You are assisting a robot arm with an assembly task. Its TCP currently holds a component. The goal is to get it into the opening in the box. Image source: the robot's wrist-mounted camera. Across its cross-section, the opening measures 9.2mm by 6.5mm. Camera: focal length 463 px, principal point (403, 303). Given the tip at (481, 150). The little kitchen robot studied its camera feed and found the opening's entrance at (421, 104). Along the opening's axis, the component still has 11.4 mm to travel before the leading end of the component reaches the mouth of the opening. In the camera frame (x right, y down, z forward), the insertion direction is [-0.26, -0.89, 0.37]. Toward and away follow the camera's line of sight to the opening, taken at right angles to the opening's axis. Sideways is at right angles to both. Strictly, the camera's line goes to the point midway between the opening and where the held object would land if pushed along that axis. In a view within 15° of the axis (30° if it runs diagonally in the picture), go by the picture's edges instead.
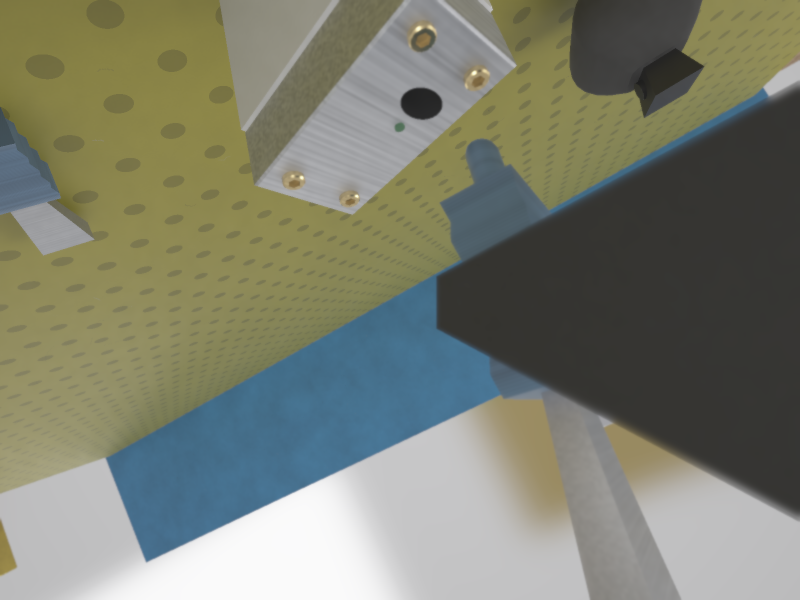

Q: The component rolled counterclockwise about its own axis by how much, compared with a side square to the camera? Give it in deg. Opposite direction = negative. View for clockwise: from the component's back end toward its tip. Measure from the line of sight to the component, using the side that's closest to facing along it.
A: 13

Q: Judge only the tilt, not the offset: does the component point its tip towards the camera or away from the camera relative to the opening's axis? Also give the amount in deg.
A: towards, 1°

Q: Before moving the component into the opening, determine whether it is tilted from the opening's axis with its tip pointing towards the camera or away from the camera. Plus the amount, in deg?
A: towards, 1°

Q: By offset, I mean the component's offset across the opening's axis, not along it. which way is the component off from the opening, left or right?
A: right

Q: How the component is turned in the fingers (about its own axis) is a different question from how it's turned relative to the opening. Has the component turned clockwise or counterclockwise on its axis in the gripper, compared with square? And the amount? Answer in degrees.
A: clockwise, 21°

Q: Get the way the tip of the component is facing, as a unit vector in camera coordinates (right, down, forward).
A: [-0.22, -0.91, 0.34]

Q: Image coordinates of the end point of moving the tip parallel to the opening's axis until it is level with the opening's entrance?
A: (461, 103)

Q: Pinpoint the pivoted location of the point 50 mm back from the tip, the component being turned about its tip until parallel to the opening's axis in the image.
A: (597, 433)

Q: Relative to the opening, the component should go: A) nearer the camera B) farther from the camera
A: A

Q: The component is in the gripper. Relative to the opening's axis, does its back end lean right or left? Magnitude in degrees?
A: left, 3°

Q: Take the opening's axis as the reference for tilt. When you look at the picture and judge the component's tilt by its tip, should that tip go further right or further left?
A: The tip should go further left.

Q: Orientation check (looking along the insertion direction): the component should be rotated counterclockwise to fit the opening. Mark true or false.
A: True
